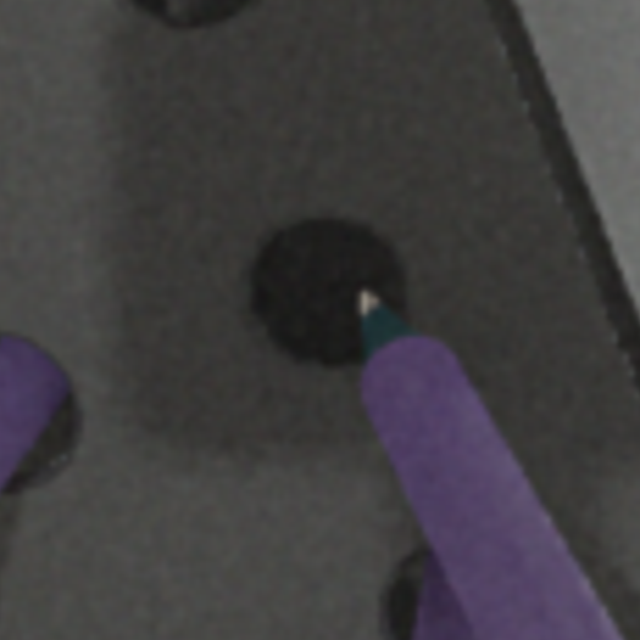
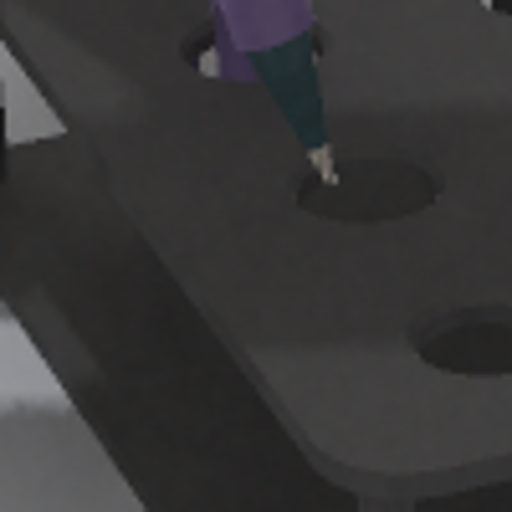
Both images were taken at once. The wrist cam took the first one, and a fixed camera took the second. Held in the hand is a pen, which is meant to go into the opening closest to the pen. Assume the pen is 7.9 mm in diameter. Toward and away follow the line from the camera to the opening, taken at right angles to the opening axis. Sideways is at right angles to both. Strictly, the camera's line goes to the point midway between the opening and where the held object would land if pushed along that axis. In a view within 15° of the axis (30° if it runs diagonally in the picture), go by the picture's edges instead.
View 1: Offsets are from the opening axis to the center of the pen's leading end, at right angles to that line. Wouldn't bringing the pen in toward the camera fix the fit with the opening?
No
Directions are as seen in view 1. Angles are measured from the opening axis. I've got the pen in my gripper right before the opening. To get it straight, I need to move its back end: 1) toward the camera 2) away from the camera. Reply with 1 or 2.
1
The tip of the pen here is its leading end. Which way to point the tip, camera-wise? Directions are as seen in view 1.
Away from the camera.
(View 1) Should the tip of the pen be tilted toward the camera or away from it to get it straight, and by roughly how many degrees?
Away from the camera, 3°
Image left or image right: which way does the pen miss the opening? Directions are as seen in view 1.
Image right
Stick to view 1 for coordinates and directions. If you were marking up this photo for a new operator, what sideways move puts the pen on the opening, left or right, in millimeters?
Left, 3.1 mm
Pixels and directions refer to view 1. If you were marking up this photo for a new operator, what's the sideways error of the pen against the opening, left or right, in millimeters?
Right, 3.1 mm
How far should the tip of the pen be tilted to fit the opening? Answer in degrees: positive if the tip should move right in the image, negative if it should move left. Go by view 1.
+20°
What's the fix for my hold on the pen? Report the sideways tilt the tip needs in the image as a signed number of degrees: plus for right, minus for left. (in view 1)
20°
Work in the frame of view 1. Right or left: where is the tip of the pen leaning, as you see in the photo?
left
